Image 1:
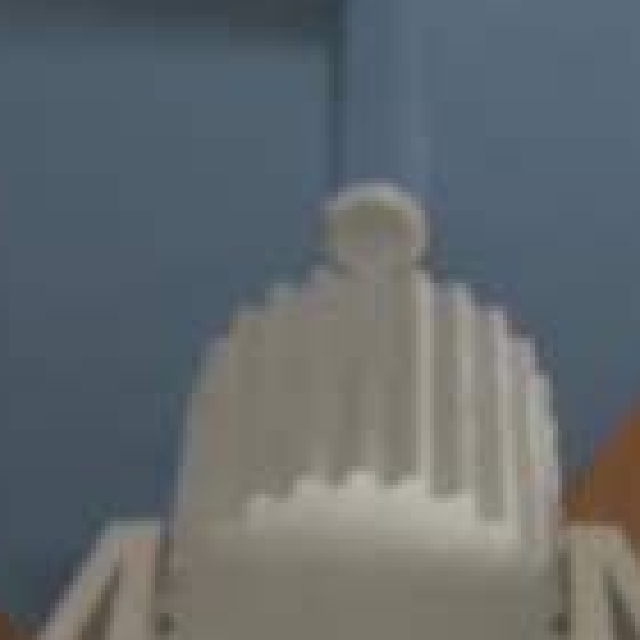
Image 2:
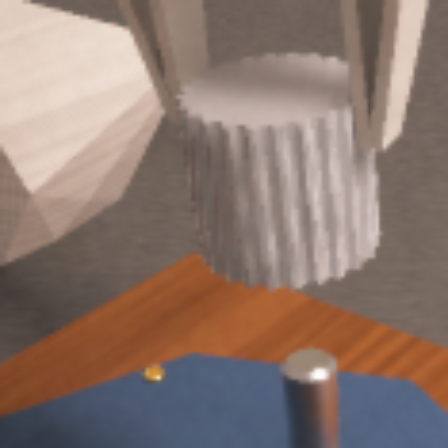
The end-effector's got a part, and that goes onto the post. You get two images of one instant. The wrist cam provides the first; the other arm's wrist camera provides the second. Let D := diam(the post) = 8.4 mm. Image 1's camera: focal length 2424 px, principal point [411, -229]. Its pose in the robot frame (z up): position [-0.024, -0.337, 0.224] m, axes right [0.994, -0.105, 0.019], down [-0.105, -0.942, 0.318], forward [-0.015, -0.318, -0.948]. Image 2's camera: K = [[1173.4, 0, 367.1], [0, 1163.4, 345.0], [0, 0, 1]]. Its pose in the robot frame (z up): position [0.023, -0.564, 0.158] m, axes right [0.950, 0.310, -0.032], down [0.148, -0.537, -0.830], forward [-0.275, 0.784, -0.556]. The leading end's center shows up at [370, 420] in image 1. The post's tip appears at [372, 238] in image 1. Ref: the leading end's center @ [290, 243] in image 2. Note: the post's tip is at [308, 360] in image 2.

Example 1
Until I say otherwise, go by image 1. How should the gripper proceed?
Move the part 2.2 mm toward the viewer. Then slide it straight on.
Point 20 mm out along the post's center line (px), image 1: [373, 382]
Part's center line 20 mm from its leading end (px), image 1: [363, 613]
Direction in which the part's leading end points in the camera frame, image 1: [0.00, -0.34, 0.94]
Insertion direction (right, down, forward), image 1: [-0.02, -0.32, 0.95]
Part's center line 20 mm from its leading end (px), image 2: [275, 109]
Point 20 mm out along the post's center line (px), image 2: [300, 244]
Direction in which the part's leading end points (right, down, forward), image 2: [0.06, 0.82, 0.57]
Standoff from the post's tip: 21.3 mm
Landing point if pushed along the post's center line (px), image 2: [300, 367]
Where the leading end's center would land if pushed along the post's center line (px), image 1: [369, 263]
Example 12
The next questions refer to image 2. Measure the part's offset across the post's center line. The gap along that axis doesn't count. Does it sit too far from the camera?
No.
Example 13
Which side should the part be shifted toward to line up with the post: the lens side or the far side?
the far side
